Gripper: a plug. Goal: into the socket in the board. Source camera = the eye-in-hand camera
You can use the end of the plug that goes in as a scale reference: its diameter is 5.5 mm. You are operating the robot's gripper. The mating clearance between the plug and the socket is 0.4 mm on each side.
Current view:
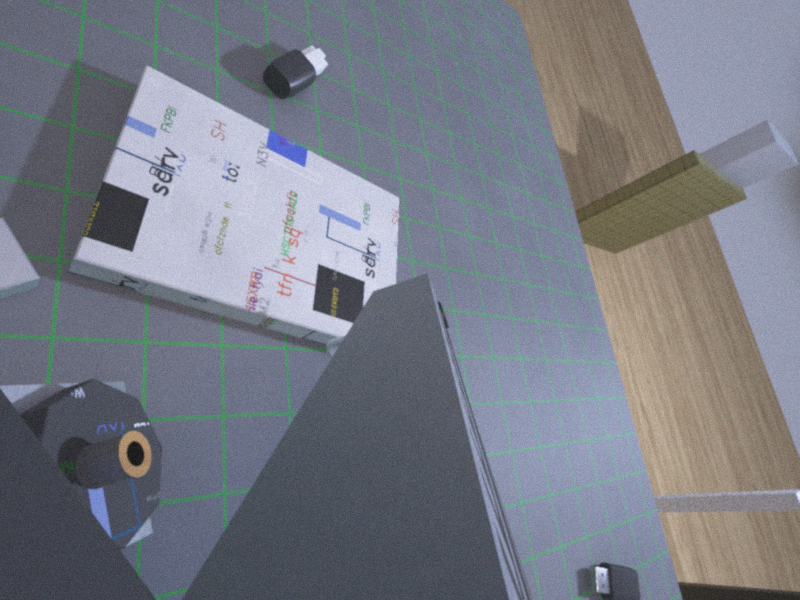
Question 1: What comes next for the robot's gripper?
Shift the plug 9.8 mm down in the image and 9.1 mm closer to the camera. Then slide it straight in.

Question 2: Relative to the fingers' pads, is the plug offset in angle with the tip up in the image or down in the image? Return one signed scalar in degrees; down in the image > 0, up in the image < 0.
0

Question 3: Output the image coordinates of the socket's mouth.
(135, 453)

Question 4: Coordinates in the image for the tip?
(329, 351)

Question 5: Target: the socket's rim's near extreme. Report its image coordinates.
(127, 457)

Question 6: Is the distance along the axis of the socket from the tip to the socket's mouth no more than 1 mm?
no

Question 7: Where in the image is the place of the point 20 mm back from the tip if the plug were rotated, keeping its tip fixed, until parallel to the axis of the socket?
(402, 328)

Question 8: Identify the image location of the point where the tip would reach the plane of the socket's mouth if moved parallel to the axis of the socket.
(149, 409)
